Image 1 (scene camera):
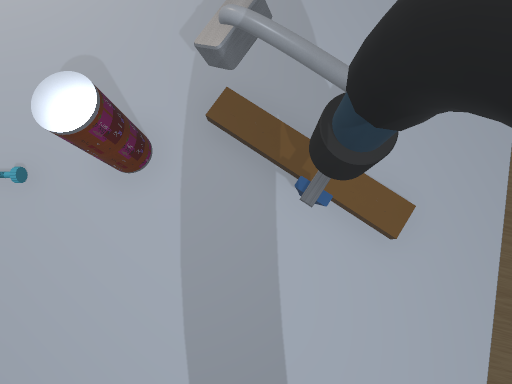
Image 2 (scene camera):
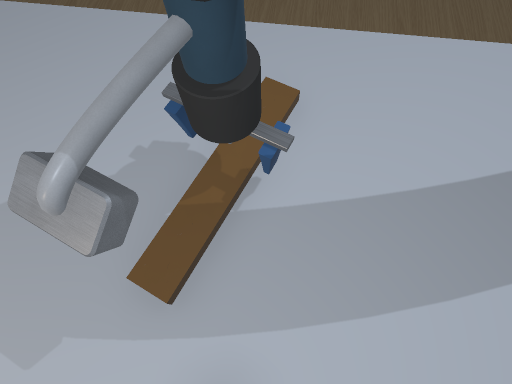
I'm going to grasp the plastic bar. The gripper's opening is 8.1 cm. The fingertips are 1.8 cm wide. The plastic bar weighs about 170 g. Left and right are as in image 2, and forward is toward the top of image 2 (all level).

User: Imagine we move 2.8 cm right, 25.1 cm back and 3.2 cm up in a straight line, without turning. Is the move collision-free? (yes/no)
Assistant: no
